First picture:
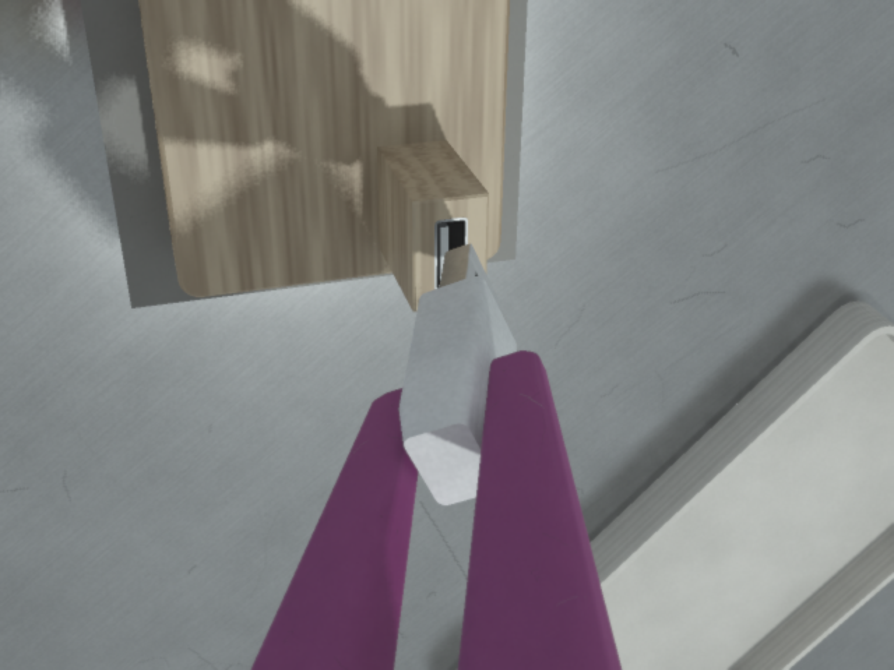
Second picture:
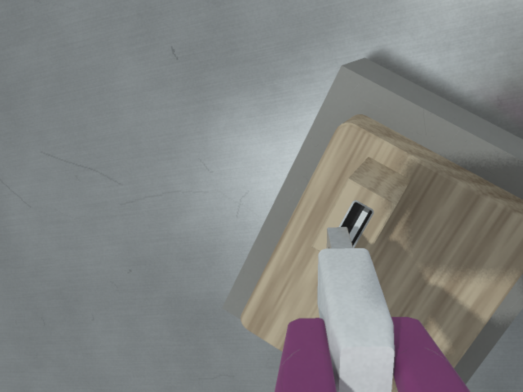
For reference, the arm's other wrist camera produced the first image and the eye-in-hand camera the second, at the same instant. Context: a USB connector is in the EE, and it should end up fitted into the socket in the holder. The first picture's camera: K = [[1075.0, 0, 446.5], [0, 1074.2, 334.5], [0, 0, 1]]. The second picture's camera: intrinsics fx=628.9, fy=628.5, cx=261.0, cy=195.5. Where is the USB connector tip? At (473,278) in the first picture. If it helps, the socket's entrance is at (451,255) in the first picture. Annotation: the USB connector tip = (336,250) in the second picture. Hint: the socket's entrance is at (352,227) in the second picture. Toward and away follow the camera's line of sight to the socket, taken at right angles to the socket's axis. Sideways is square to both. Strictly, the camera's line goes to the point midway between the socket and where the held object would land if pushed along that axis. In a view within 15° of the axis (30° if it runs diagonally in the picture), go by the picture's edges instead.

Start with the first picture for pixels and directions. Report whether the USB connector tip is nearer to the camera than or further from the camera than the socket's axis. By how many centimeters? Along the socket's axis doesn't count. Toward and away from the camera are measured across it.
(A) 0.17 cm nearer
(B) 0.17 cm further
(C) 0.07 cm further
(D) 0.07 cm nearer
A
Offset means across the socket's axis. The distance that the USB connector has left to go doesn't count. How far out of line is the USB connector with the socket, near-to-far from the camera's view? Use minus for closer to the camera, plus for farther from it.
-1.7 mm
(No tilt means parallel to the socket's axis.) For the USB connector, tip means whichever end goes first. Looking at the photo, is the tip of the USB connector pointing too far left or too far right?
It's pointing too far right.
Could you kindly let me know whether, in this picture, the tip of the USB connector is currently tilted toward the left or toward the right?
The tip is tilted toward the right.
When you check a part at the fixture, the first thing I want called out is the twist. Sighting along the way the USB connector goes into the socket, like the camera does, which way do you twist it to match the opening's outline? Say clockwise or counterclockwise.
clockwise
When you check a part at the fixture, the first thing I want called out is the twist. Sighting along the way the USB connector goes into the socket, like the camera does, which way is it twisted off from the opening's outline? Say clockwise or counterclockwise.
counterclockwise
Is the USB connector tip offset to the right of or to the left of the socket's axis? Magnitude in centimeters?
0.09 cm right
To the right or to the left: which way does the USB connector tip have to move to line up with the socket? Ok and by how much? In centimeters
0.09 cm left
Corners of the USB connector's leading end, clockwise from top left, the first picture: (444,251), (471,242), (501,304), (475,312)
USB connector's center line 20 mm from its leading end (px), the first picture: (464,352)
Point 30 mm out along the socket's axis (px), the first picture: (510,347)
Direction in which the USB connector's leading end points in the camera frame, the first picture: [0.08, -0.56, 0.82]
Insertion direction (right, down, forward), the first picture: [-0.28, -0.50, 0.82]
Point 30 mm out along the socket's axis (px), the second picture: (318,274)
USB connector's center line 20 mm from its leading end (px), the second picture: (347,298)
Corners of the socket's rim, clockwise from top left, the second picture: (354,201), (373,211), (349,252), (331,242)
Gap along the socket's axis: 1.22 cm
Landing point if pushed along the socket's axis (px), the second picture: (348,233)
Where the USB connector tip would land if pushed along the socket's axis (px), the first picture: (451,244)
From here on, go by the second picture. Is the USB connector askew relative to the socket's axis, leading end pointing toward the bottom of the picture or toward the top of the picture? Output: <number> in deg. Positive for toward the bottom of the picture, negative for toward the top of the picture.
-6
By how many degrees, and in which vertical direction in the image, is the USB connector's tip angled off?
6° up
